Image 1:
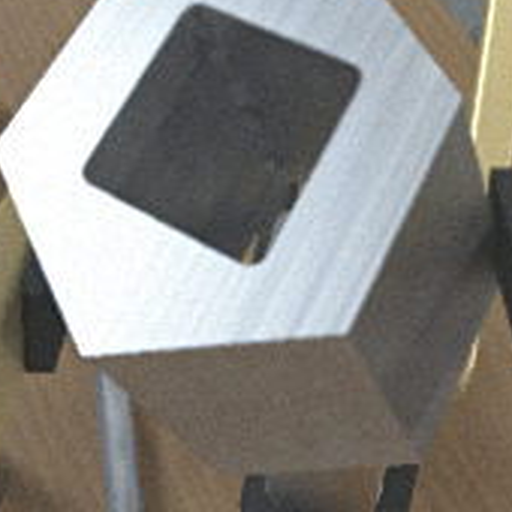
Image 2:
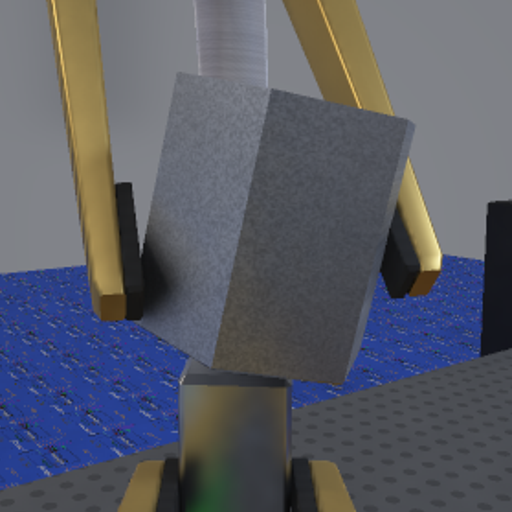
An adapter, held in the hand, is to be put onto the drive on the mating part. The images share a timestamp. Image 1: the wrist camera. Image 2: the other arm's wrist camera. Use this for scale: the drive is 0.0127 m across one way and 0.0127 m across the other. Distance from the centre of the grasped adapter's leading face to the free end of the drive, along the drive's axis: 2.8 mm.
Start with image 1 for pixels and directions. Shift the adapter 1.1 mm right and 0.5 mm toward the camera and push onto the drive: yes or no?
No. Swing the adapter's back end 11.3° right and 3.7° toward the camera, pivoting on its leading end. Twist it 12.3° counterclockwise, as seen from its back end. Then make that move, and guide it straight on.
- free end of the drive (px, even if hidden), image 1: [333, 305]
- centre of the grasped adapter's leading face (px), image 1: [318, 288]
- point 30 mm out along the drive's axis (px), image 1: [334, 160]
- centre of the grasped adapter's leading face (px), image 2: [248, 337]
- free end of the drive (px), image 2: [238, 359]
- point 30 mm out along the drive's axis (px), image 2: [239, 100]
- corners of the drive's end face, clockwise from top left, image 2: [198, 344], [285, 346], [283, 376], [186, 373]
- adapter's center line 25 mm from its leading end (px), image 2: [296, 124]
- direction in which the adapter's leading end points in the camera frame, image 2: [-0.21, 0.97, 0.16]
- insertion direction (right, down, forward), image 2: [0.00, 0.99, 0.14]
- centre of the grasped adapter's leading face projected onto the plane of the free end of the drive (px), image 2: [248, 360]
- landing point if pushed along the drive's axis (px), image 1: [318, 298]

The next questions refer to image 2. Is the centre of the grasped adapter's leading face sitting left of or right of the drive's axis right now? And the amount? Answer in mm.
right, 1.2 mm

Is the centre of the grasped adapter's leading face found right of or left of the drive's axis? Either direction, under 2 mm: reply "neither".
neither
